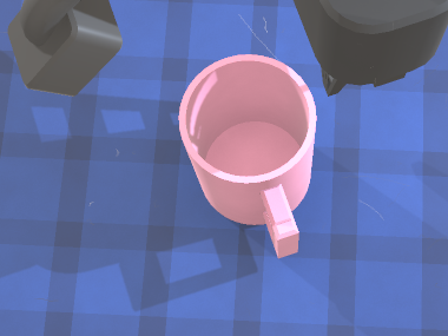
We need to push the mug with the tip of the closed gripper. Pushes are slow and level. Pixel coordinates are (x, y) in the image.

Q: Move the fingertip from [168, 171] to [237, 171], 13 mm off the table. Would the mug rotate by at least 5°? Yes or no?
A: No
